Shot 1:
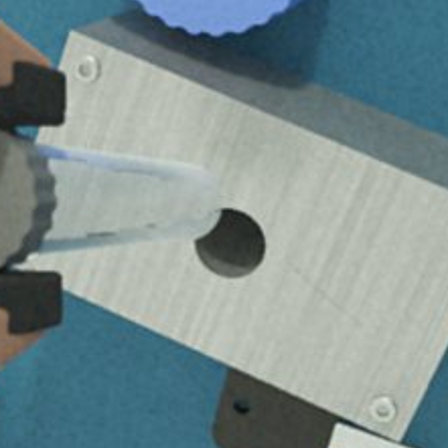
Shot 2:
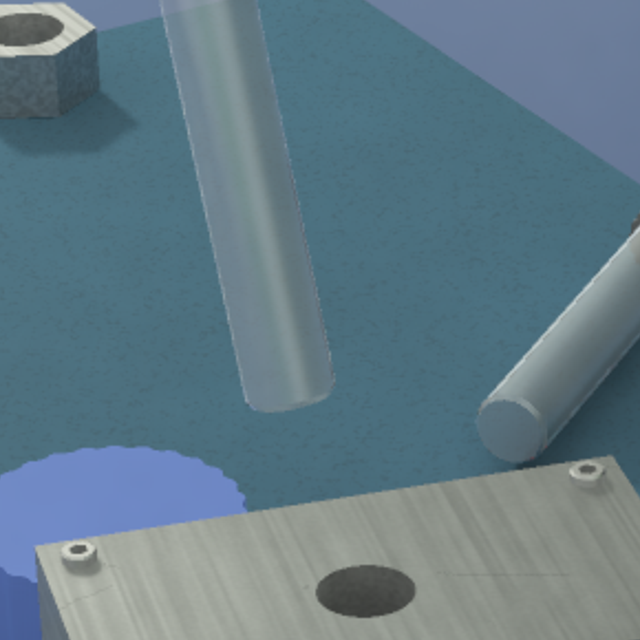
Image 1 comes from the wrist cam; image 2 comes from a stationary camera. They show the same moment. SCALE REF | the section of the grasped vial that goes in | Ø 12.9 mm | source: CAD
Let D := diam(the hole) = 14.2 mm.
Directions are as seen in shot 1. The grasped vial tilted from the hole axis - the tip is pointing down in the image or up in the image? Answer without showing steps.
Down
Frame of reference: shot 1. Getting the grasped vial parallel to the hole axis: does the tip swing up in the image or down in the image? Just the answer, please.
Up
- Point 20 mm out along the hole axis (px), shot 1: (202, 277)
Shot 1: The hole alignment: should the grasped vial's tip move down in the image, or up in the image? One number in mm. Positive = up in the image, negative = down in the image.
-15
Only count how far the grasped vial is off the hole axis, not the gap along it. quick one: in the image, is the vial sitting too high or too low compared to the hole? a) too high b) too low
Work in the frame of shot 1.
a
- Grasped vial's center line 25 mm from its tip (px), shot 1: (137, 200)
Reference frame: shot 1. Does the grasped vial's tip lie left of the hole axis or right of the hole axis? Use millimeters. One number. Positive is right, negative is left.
-1
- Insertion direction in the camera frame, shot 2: [0.04, 0.84, 0.55]
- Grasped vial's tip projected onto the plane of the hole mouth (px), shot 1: (223, 167)
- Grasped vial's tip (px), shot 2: (291, 398)
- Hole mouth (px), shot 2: (365, 591)
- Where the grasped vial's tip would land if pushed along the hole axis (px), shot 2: (298, 550)
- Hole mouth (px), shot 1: (229, 243)
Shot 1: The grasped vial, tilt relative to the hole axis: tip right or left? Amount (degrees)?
1 degree right
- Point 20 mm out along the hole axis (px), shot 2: (362, 467)
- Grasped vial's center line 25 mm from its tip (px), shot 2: (255, 226)
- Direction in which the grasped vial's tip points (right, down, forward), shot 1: [0.27, -0.02, 0.96]
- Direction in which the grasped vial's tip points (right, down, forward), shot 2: [0.20, 0.92, 0.34]
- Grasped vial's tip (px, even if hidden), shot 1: (186, 201)
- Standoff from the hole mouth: 25 mm
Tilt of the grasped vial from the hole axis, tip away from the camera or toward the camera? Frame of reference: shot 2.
Toward
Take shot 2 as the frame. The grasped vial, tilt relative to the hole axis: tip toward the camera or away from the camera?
Toward
